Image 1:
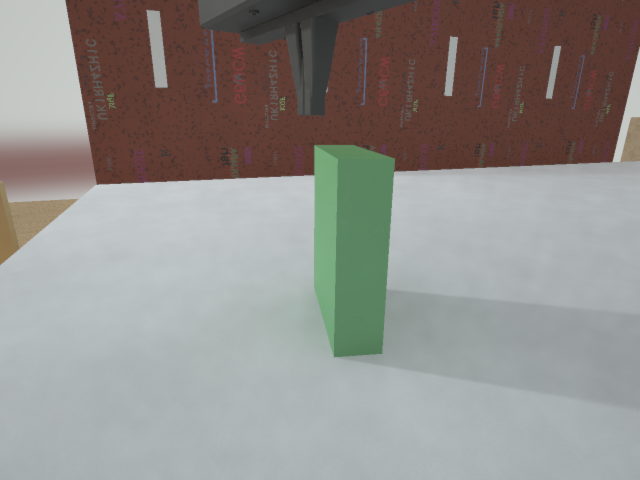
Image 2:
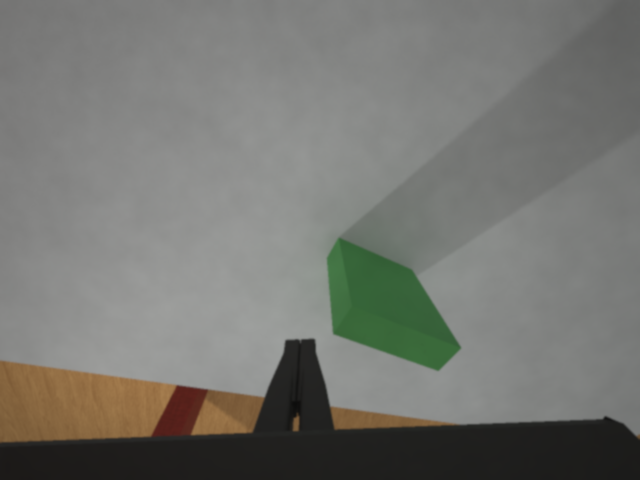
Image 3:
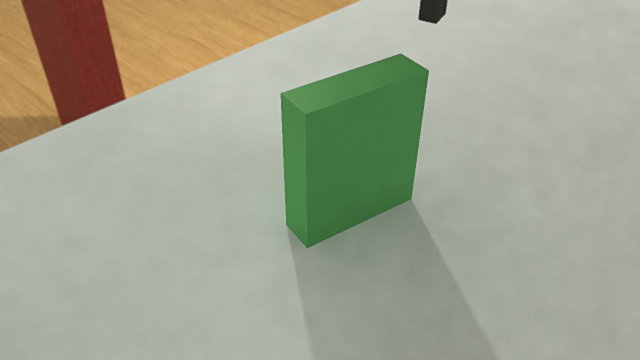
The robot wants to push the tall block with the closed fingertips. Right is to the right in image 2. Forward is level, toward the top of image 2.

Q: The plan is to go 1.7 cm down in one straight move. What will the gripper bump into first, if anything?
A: Nothing
